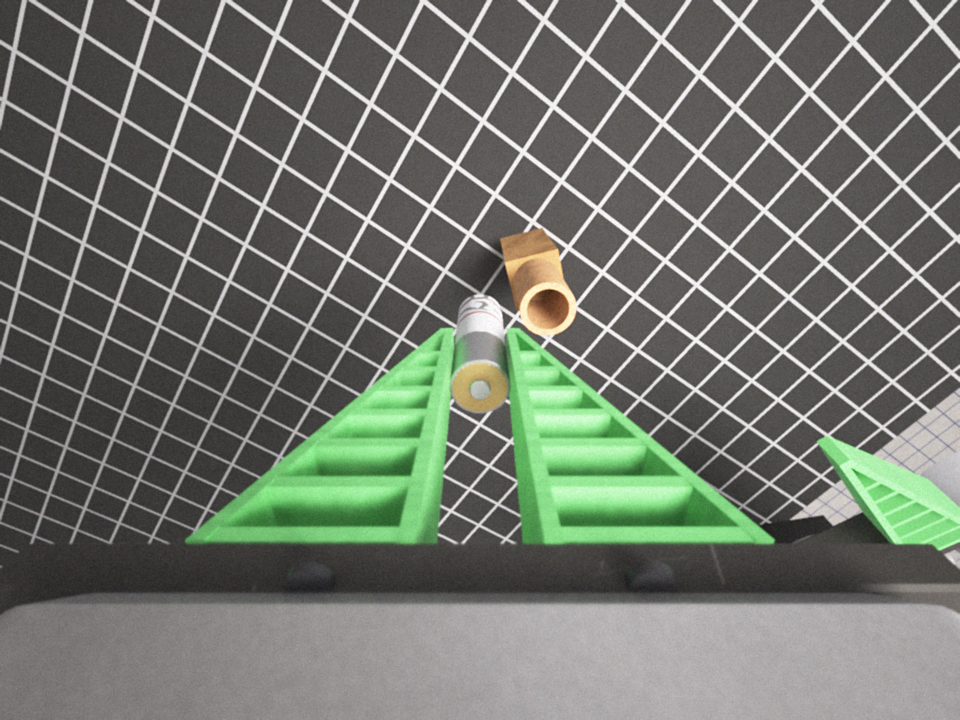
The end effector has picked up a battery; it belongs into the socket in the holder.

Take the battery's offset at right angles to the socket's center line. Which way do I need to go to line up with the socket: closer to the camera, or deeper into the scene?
Deeper into the scene.
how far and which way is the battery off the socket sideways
23.4 mm left
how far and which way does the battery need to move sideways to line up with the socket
23.4 mm right
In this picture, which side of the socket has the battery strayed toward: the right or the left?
It has strayed toward the left.
